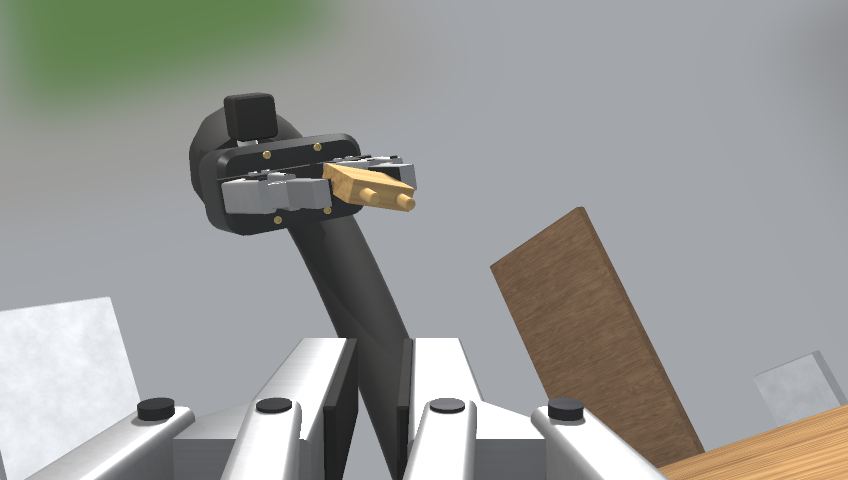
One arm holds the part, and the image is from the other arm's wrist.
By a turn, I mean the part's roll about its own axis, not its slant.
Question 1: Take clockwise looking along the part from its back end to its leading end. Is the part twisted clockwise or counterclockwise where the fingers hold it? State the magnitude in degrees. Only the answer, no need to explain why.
18° counterclockwise

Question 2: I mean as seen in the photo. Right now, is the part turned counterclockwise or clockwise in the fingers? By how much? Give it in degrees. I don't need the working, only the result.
18° clockwise

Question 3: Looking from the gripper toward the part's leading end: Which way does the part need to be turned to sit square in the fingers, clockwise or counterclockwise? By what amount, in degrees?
18° clockwise

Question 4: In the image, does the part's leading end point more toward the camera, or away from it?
Toward

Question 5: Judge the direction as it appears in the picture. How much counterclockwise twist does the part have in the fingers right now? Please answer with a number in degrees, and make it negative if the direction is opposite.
-18
